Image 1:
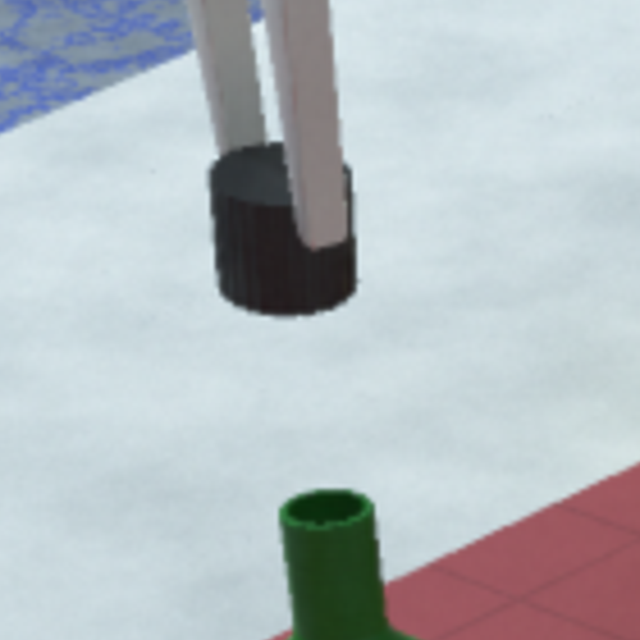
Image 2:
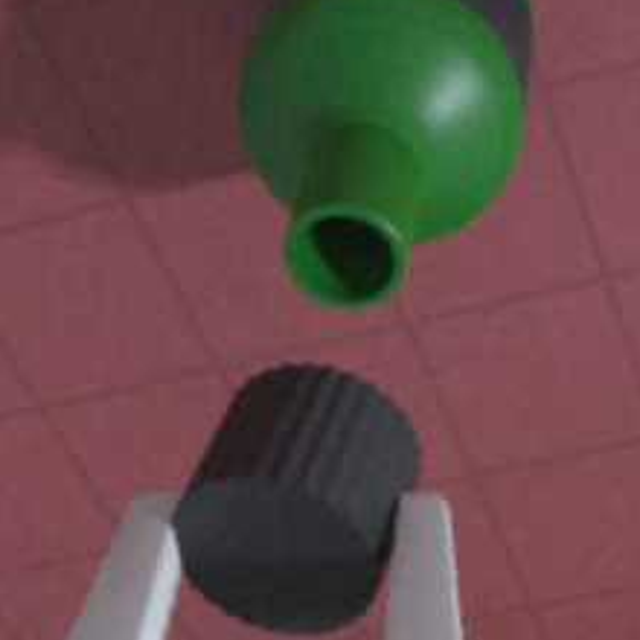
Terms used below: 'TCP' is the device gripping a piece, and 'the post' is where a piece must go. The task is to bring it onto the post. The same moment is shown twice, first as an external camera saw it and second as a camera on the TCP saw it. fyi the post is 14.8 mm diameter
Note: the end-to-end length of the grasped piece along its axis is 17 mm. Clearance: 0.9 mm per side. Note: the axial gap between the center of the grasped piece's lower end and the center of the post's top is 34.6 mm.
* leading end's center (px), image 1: [287, 284]
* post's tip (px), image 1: [326, 507]
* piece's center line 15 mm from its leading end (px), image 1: [281, 188]
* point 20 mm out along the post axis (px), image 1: [310, 384]
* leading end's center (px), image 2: [324, 443]
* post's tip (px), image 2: [344, 259]
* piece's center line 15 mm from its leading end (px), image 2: [281, 542]
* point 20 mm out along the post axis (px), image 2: [318, 360]
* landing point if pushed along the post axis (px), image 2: [367, 257]
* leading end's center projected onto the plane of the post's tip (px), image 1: [316, 502]
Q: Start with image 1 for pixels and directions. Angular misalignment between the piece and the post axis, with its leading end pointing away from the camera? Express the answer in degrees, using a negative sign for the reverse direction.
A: 7
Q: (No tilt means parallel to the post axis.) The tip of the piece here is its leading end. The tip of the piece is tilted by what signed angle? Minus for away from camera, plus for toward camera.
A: -7°
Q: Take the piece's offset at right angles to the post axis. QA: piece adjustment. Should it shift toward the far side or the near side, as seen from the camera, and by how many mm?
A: Near side, 2 mm
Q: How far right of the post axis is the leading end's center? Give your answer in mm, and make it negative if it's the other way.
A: -1
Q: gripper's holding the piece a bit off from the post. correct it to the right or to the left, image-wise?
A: to the right
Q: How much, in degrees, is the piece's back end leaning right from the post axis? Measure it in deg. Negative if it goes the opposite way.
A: 3
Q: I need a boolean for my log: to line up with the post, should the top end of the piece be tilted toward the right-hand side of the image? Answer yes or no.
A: no
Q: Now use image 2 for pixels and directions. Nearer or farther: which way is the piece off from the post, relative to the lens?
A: Nearer
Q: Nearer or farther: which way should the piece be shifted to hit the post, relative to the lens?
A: Farther
